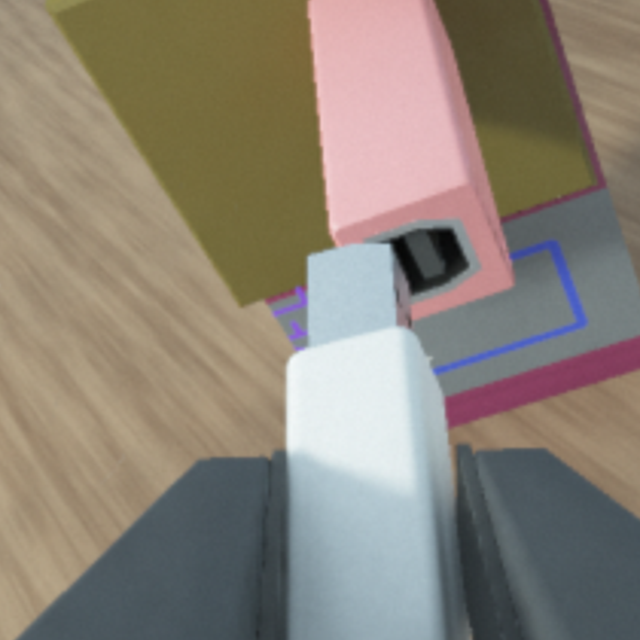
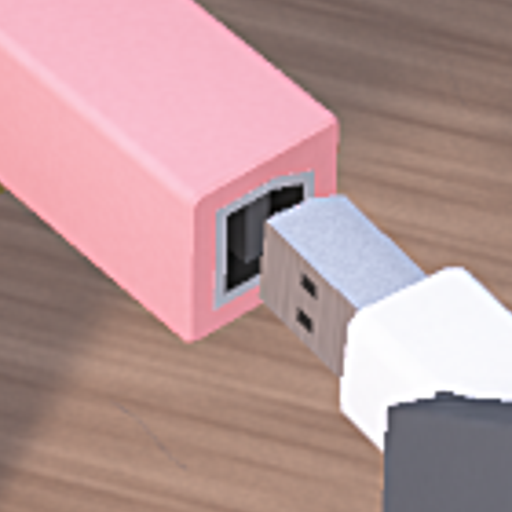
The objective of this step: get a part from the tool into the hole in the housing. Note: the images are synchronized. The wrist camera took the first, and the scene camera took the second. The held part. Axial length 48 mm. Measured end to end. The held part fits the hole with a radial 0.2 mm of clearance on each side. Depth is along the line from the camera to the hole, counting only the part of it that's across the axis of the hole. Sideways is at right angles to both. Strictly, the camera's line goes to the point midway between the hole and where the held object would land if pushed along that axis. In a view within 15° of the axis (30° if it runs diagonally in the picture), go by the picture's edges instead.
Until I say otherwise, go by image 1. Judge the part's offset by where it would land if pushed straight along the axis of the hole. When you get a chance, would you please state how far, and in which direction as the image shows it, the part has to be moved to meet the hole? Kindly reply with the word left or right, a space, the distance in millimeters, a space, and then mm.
right 6 mm

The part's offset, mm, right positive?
-6 mm

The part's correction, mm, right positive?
6 mm

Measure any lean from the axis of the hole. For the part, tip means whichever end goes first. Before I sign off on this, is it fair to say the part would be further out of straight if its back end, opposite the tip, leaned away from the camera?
Yes

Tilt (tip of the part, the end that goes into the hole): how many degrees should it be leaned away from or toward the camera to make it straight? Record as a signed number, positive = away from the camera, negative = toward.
2.6°

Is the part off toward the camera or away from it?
toward

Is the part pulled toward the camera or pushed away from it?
pulled

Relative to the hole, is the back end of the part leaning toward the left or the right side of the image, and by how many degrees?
Toward the left side, 2.8 degrees

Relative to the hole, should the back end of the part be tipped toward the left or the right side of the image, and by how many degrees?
Toward the right side, 2.8 degrees
